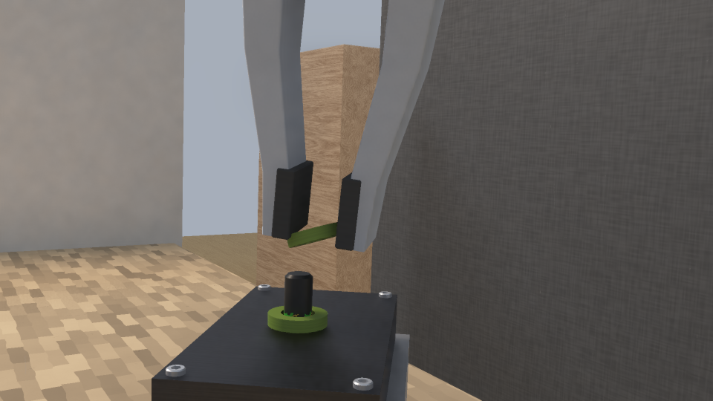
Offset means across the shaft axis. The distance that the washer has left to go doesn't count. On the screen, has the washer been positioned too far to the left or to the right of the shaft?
It has been positioned too far to the right.

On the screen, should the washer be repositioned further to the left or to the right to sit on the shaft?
It should be repositioned further to the left.

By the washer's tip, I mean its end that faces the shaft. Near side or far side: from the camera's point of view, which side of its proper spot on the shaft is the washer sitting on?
Far side

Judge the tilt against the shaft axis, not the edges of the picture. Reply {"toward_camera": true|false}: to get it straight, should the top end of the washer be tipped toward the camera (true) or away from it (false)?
{"toward_camera": true}

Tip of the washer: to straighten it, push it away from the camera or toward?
Away

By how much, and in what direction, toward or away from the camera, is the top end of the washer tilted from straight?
11° away from the camera

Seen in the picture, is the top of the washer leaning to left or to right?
left
